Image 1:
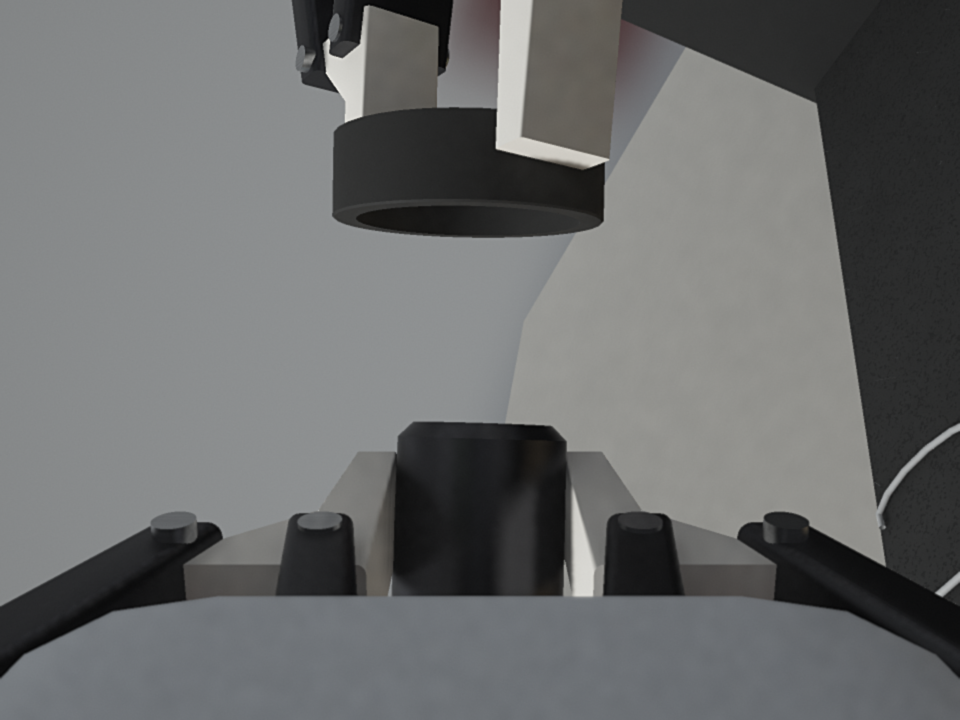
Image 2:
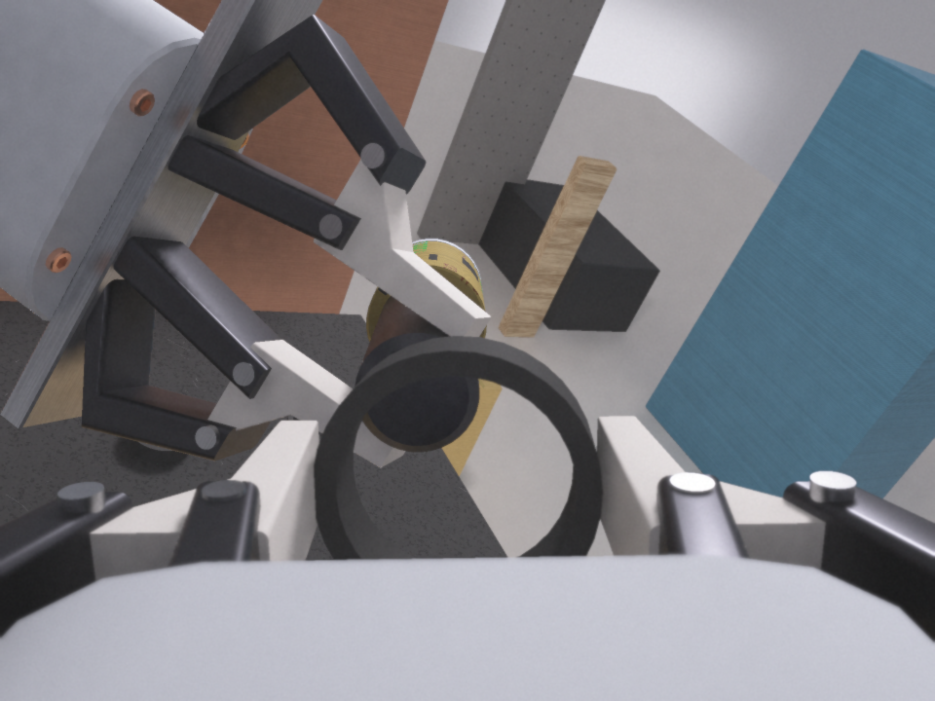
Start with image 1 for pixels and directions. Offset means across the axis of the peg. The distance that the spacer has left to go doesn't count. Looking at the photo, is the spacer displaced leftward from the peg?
Yes

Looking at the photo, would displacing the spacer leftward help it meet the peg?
No

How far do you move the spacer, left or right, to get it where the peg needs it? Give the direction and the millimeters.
2.9 mm right

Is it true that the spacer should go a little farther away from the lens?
No

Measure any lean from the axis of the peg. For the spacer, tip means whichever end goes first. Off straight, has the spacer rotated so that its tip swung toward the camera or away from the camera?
Away from the camera
